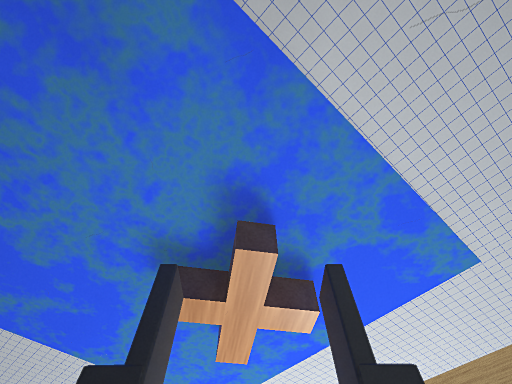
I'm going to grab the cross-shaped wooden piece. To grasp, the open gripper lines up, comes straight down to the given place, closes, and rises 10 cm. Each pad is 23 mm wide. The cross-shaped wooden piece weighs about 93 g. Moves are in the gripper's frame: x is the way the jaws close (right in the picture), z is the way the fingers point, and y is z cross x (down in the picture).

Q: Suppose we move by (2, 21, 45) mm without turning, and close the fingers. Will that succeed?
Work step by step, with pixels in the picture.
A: Open fingertips: (204, 248) and (306, 248)
Their height above the table: 25 mm
Way in: clear.
The fingers overlap it by 3 mm from their tips.
Width at the pads: 27 mm
Once gripped, the pads press on it about 5° from head-on.
Weight: about 93 g
Center of mass: (242, 299), 58 mm horizontally from the middle of where it's gripped
The pads can hold that.
Answer: Yes.

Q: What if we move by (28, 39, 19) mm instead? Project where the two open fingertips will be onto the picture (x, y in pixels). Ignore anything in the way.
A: (244, 302) and (354, 302)

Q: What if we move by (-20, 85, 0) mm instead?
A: (164, 379) and (269, 378)

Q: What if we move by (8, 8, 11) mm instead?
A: (203, 274) and (331, 274)
